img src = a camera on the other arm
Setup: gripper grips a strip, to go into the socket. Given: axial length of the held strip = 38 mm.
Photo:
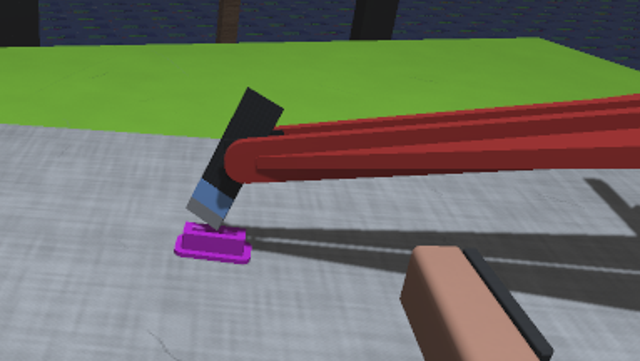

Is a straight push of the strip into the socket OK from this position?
Not yet. Tilt the strip's tail end 20 deg left, pivoting on its tip. Roll it 24 deg counterclockwise, as seen from its tail end. Move the strip 3.7 mm right and 1.6 mm towards the camera. Then push it straight in.

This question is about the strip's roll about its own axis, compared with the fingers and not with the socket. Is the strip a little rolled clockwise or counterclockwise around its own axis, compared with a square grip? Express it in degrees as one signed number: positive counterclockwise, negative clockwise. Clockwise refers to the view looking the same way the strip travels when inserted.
-24
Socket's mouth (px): (214,230)
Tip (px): (201,218)
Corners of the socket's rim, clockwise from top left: (193,226), (236,231), (236,235), (192,229)
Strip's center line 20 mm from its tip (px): (234,157)
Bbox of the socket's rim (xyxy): [192, 226, 236, 235]
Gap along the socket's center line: 2.5 mm
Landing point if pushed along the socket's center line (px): (201,226)
